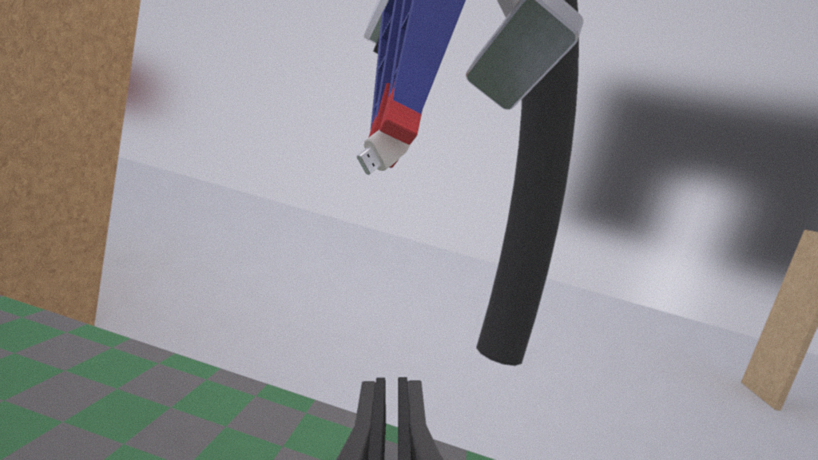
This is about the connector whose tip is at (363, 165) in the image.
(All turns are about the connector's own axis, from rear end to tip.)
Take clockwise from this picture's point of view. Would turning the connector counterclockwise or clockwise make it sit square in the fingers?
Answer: Counterclockwise

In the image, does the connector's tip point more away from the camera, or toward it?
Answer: Toward
